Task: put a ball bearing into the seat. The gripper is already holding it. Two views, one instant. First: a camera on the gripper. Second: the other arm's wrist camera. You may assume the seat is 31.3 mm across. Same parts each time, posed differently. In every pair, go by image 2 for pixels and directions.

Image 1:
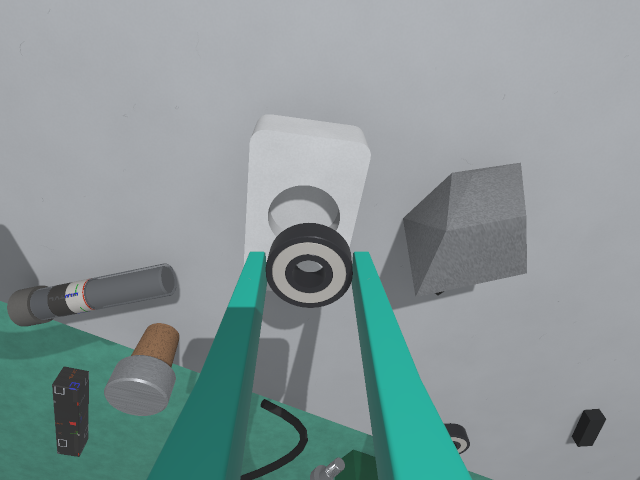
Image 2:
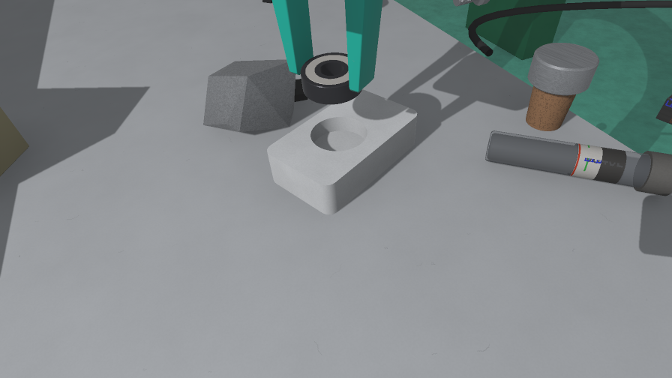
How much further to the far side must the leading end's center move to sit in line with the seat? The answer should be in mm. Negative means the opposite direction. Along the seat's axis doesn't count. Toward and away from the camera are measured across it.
-2.7
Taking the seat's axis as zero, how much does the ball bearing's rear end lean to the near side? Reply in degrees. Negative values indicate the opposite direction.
+5
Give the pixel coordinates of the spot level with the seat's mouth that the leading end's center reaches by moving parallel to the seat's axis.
(336, 130)
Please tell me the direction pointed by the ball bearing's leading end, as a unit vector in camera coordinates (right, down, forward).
[0.06, 0.66, 0.75]

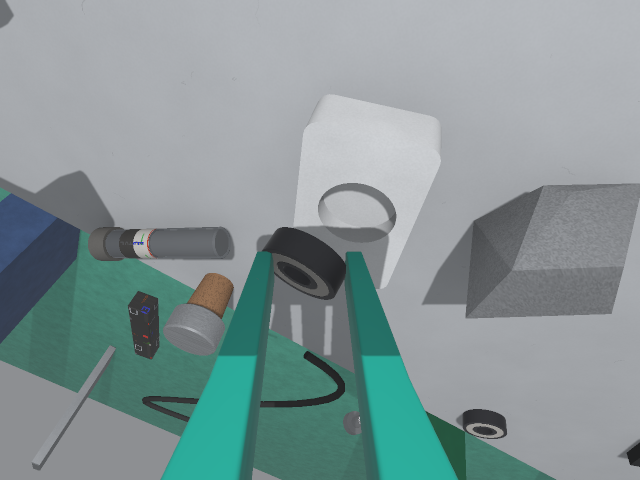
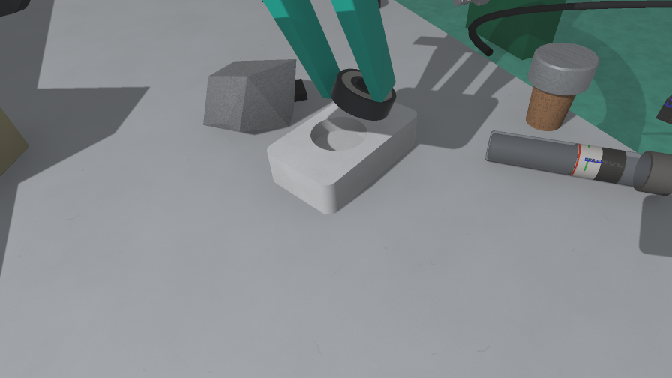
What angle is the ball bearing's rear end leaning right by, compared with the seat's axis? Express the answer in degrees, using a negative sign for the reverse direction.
+21
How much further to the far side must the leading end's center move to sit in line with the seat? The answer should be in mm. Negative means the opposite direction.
+5.9
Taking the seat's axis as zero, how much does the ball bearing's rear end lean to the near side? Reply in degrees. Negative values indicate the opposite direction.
-2
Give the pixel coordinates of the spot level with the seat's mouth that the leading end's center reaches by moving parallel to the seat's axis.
(361, 138)
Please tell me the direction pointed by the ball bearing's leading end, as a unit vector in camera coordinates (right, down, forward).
[-0.30, 0.71, 0.64]

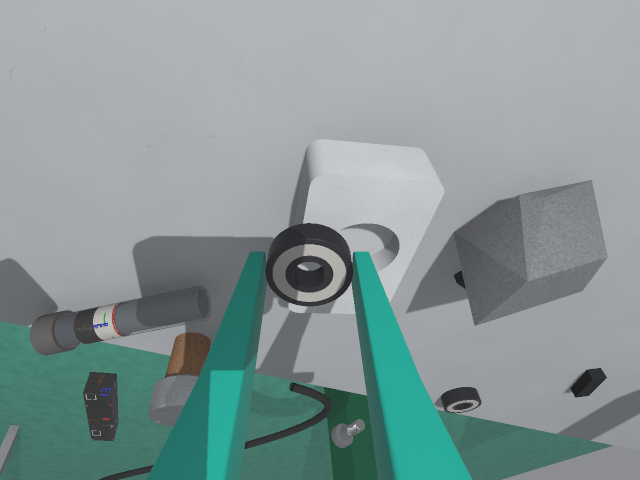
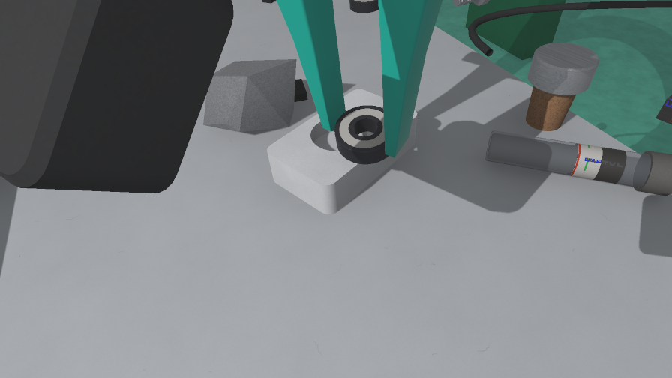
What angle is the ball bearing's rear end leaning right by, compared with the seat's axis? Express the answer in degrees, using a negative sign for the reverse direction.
-3
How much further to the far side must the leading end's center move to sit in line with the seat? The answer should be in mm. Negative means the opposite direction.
+15.6
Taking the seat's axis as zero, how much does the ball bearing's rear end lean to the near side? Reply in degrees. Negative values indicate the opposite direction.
+12
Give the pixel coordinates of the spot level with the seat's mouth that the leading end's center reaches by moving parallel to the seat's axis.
(366, 149)
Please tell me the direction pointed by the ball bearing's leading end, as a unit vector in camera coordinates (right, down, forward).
[0.11, 0.55, 0.83]

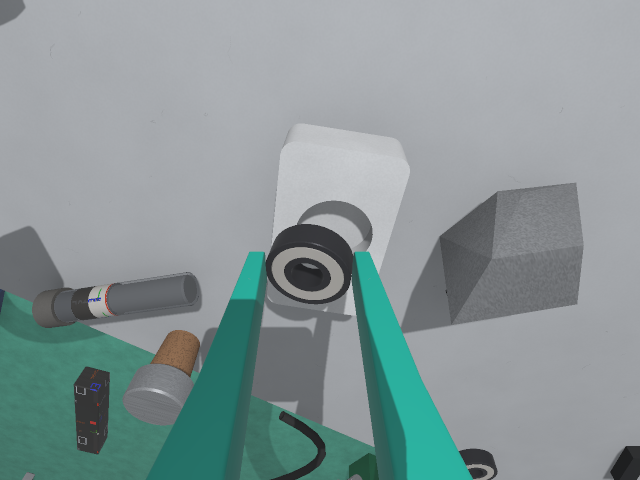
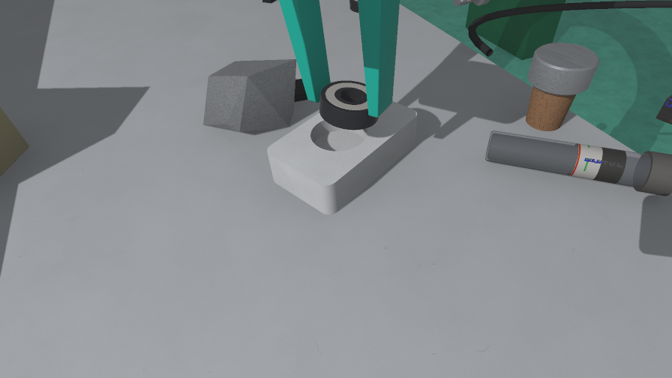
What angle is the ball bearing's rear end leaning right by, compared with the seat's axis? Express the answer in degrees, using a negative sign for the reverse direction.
+9
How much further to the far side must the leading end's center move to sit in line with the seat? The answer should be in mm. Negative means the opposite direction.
+4.7
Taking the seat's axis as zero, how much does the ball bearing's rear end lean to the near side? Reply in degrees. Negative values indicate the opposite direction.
-1
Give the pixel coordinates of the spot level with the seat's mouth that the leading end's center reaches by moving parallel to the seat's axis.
(350, 137)
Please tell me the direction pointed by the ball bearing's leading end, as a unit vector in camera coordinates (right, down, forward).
[-0.09, 0.72, 0.69]

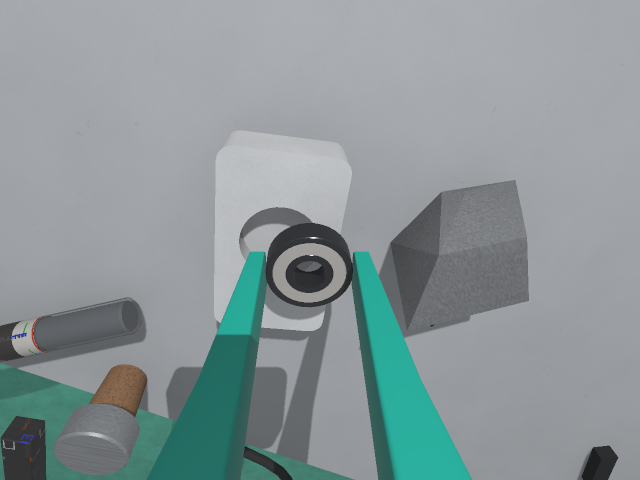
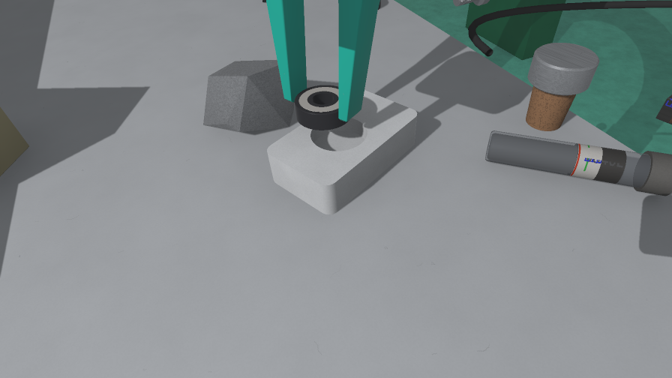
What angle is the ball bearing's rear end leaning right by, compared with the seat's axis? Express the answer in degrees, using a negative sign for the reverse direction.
+1
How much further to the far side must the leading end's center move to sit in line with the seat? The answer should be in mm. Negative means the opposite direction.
-8.5
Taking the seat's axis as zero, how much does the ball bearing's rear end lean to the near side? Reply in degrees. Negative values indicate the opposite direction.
-2
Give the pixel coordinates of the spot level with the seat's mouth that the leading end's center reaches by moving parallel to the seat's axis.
(325, 125)
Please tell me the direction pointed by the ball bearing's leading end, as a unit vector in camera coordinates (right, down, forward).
[0.04, 0.73, 0.68]
